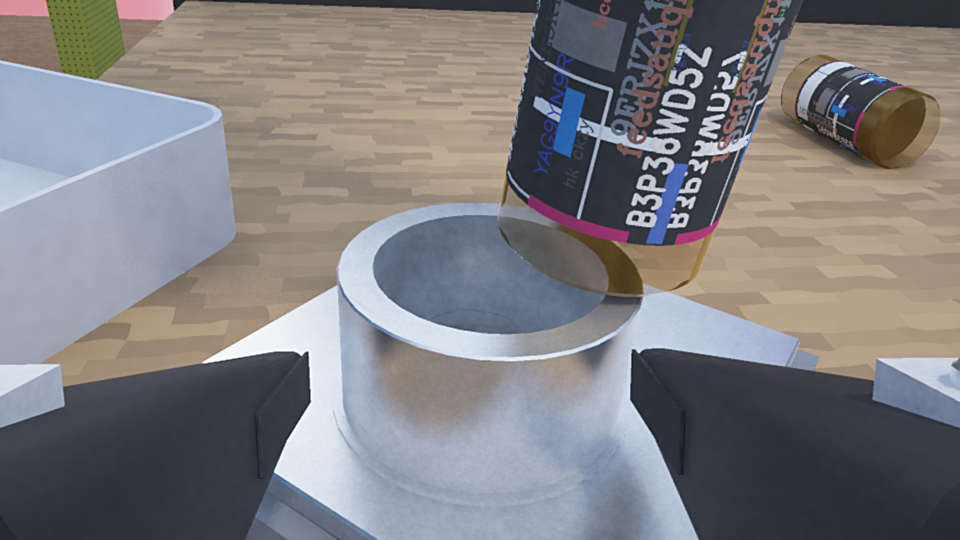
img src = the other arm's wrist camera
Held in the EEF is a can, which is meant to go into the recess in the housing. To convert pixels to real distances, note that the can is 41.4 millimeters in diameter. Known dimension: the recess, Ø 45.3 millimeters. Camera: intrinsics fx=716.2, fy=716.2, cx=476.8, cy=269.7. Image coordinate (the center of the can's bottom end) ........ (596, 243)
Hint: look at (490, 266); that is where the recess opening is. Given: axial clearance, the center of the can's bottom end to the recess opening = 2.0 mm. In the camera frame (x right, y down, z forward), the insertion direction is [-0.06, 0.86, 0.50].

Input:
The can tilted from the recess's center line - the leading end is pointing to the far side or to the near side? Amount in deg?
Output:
far side, 2°
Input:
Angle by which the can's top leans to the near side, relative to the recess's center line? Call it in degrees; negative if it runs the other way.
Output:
2
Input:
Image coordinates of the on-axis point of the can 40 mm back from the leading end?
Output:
(651, 45)
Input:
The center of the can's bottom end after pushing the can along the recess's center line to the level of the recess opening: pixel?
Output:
(595, 251)
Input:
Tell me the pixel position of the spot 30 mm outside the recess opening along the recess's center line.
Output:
(502, 115)
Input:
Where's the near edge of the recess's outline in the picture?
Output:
(474, 332)
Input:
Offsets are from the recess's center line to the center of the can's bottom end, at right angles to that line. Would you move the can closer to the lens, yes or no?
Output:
Yes
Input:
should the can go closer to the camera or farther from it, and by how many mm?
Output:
closer to the camera, 11.0 mm
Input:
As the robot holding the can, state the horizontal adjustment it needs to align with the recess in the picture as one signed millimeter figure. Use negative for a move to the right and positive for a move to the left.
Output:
+20.1 mm
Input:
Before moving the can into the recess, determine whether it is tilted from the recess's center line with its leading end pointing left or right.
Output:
left
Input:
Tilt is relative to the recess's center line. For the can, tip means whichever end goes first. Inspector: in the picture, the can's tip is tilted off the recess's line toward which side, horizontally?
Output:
Left
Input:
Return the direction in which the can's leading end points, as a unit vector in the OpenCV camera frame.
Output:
[-0.15, 0.83, 0.53]
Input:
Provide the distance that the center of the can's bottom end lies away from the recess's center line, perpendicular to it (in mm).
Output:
22.9 mm
